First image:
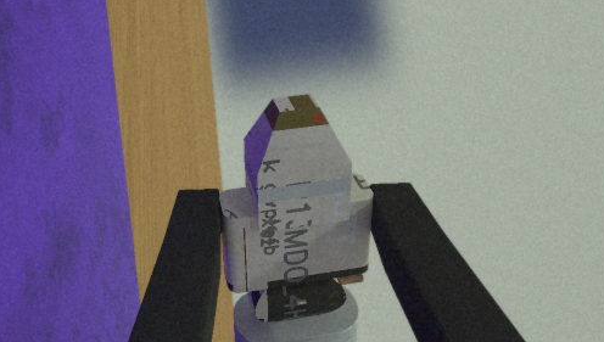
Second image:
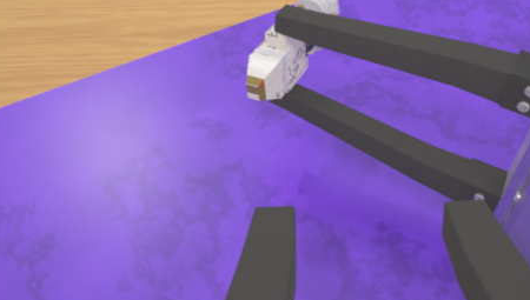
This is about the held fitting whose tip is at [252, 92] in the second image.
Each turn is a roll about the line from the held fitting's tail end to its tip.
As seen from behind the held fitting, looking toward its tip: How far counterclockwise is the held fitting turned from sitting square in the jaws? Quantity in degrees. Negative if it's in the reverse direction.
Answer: -9
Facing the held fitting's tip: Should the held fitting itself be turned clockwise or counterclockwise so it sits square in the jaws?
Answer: clockwise
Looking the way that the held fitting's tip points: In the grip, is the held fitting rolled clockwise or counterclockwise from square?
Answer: clockwise
